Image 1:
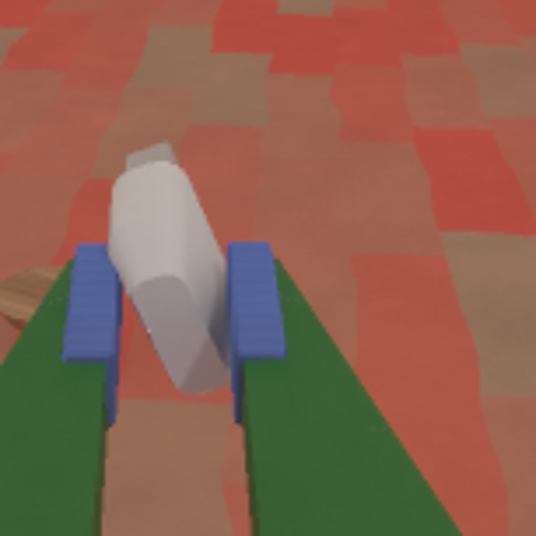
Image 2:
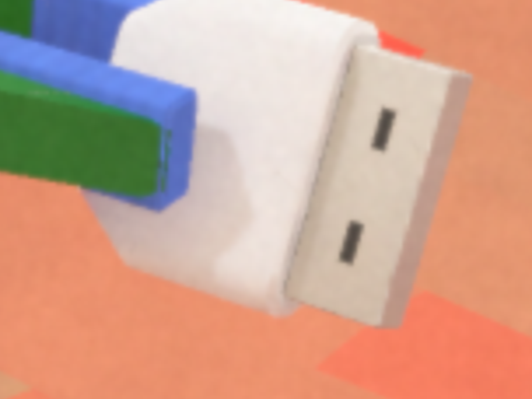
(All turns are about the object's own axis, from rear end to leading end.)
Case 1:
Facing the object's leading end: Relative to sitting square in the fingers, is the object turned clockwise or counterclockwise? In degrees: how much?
Clockwise, 22°
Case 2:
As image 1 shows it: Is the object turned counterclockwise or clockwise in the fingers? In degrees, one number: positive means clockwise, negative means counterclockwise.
-22
